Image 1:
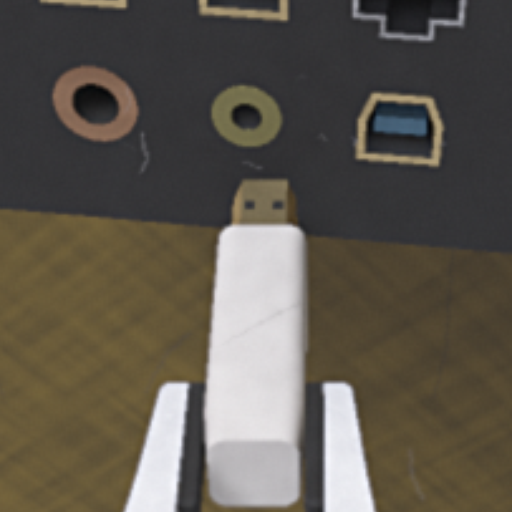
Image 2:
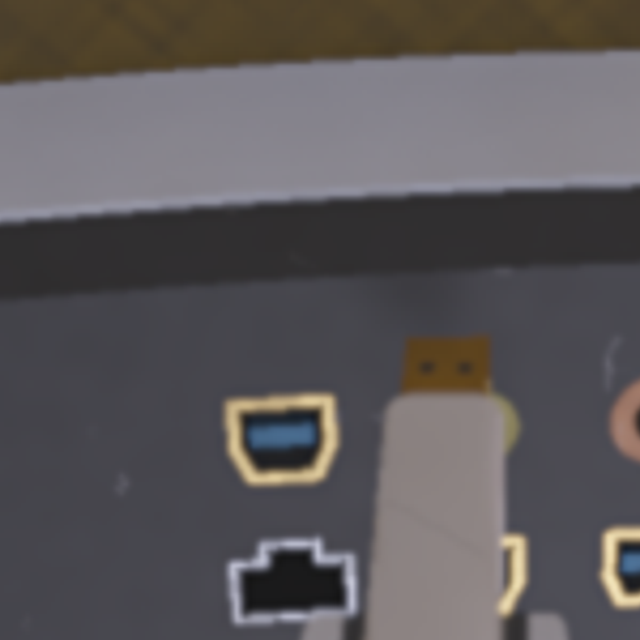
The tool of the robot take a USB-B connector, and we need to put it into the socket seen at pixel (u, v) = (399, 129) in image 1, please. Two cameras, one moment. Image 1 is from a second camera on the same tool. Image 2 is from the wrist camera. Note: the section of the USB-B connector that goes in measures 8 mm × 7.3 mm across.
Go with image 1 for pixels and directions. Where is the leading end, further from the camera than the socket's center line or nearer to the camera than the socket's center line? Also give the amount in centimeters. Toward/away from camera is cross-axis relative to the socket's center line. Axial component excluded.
further, 1.2 cm
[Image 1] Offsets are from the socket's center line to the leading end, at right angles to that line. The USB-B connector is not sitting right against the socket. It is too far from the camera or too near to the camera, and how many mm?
Too far from the camera, by 12 mm.
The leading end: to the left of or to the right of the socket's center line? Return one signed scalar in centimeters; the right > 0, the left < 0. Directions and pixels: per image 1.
-1.5
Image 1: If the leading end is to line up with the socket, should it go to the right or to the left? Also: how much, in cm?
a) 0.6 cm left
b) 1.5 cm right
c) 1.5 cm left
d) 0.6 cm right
b
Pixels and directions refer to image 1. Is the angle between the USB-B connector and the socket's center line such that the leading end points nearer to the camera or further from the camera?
further
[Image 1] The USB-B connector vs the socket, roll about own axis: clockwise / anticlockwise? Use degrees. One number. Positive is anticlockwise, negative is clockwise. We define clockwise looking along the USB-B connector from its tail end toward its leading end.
1
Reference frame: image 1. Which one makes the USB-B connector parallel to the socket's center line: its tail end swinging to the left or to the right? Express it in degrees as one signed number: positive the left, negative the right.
6
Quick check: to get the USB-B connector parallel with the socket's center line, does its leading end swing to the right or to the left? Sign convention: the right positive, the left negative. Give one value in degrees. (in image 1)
6
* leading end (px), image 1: [265, 203]
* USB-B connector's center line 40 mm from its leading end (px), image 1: [256, 414]
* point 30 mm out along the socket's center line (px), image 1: [378, 285]
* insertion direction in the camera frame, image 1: [0.12, -0.72, 0.68]
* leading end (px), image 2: [448, 366]
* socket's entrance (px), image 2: [282, 440]
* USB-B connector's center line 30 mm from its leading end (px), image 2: [439, 567]
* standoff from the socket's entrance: 0.4 cm
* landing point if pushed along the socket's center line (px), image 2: [444, 344]
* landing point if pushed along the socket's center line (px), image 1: [270, 183]
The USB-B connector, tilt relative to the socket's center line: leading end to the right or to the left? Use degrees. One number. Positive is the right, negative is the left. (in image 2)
7
